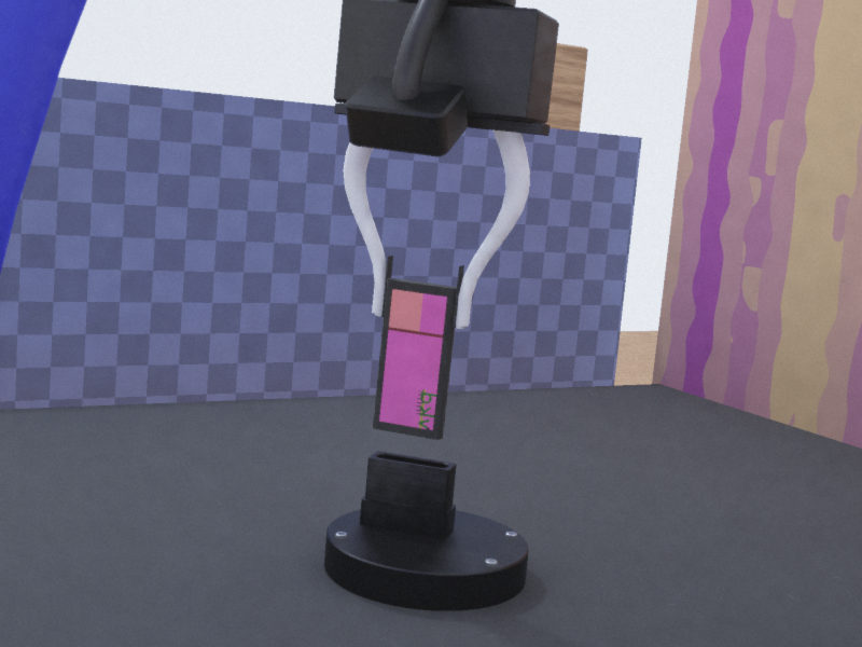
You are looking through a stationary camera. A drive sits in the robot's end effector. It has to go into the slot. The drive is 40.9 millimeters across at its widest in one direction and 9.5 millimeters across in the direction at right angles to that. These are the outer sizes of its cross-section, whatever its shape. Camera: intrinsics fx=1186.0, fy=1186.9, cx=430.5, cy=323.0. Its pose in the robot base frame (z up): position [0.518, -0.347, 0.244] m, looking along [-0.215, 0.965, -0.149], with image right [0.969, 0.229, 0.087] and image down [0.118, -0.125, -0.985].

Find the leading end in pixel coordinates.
x=407, y=432

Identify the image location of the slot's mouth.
x=412, y=460

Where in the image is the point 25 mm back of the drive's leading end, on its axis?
x=412, y=389

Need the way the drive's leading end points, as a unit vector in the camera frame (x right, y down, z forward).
[-0.10, 0.98, 0.16]

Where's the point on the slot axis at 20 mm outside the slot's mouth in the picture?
x=415, y=426

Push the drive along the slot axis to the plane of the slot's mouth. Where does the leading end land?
x=404, y=469

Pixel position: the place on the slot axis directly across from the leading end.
x=415, y=424

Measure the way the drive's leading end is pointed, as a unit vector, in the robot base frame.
[-0.02, 0.00, -1.00]

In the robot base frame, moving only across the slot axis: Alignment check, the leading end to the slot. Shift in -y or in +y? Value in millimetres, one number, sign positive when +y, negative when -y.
22.2

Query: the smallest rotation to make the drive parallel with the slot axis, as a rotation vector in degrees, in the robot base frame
[0, -1, 0]

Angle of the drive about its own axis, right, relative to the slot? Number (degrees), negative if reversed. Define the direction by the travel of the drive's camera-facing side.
0

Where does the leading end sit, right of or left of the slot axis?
left

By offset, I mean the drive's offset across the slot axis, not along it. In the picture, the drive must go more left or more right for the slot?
More right

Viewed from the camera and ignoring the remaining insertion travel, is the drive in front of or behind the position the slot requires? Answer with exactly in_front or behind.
in_front

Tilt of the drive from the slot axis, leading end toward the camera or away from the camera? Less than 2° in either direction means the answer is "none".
none

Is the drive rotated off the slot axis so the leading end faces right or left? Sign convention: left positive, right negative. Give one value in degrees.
1

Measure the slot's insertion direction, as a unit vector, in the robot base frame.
[0.00, 0.00, -1.00]
